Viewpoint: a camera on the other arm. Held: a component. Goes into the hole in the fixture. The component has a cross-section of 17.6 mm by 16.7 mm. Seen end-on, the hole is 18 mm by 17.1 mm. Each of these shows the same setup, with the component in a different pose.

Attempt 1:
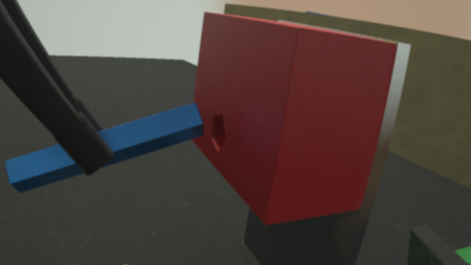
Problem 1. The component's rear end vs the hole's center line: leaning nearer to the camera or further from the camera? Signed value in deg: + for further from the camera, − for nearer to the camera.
11
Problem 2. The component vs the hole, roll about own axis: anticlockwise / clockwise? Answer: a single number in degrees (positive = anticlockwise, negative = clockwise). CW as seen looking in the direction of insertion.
0
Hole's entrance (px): [217, 131]

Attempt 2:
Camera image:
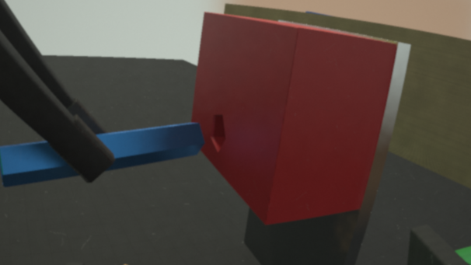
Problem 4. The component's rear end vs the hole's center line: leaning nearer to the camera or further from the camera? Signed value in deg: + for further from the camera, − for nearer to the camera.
-14
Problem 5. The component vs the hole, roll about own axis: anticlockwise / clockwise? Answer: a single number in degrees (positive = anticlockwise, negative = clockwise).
0
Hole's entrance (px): [217, 131]

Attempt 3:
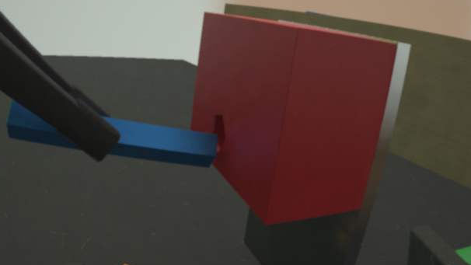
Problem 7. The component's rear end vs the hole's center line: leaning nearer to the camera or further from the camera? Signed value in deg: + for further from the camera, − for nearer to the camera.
3
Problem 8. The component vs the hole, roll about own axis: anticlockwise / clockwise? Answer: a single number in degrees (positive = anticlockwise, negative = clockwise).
0
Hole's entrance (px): [217, 131]

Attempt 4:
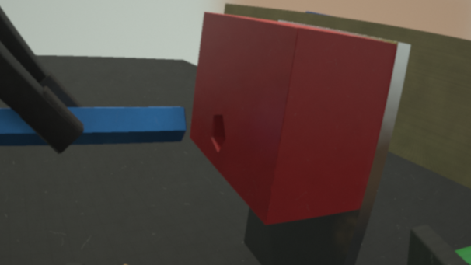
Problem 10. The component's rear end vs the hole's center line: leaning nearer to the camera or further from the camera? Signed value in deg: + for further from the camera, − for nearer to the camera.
0
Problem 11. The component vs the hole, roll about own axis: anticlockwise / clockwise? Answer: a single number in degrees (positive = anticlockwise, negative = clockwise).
-3
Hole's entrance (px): [217, 131]

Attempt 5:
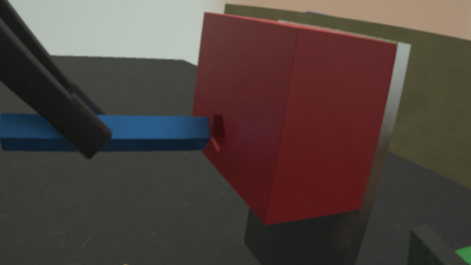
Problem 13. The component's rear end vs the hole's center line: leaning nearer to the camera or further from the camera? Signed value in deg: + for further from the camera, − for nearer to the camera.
0
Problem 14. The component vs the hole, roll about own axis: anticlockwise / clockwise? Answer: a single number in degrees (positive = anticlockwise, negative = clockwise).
0
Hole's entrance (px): [217, 131]

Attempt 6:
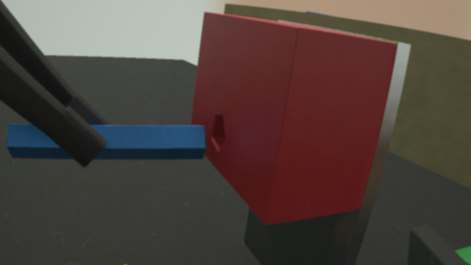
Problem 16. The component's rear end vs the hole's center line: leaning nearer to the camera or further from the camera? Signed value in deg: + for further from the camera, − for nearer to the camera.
10
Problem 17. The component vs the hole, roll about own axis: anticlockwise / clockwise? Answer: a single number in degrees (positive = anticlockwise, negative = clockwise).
-1
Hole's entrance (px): [217, 131]

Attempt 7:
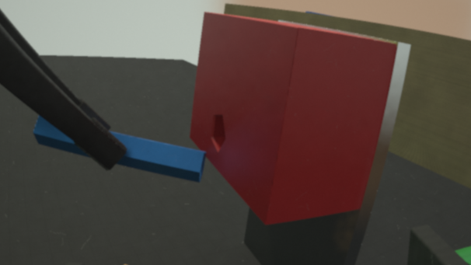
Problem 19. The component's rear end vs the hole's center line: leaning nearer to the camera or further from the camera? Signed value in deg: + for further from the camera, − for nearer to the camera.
24
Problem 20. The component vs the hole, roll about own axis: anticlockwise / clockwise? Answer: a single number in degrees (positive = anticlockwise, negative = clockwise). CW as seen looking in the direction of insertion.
0
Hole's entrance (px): [217, 131]

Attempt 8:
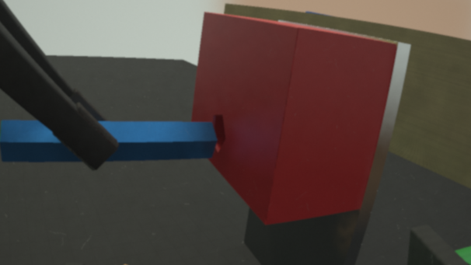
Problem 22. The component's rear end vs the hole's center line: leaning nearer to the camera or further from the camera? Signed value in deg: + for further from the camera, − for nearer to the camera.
-2
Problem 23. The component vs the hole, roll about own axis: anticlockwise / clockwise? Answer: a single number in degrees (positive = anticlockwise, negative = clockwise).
18
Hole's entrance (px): [217, 131]
